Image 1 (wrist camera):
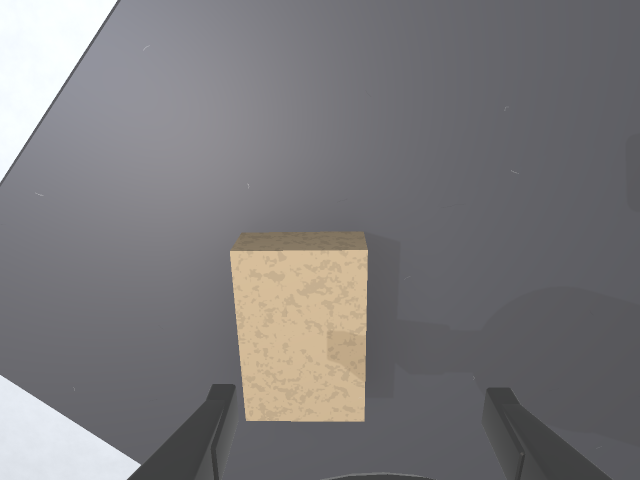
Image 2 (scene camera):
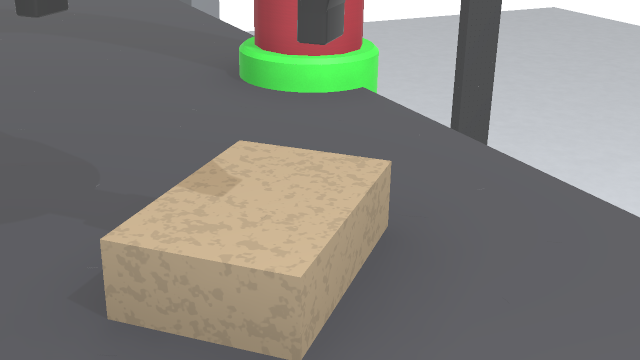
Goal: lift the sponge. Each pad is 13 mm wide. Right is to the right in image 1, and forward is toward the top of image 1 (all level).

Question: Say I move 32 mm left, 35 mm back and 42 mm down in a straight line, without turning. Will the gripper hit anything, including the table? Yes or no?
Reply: No
